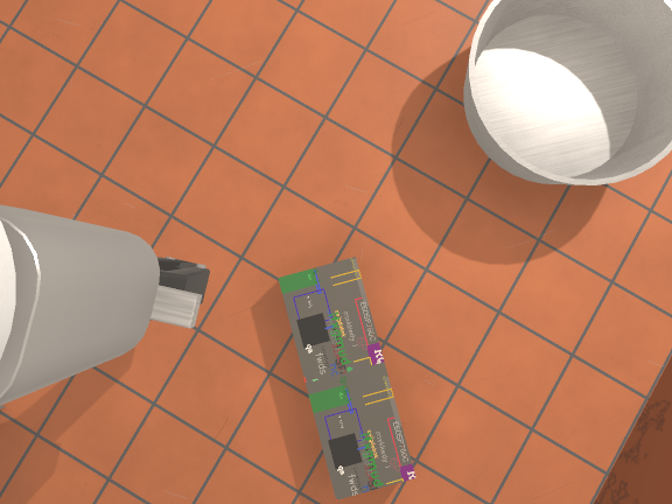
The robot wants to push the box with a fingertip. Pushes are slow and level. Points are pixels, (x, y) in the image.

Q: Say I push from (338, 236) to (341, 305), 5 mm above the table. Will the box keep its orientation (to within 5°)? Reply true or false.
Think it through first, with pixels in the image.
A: In the image, it goes mostly down.
The center of mass is at (346, 372).
The push's line passes through the center of mass.
Pushing down, through the center of mass, slides it with almost no turn.
Answer: true
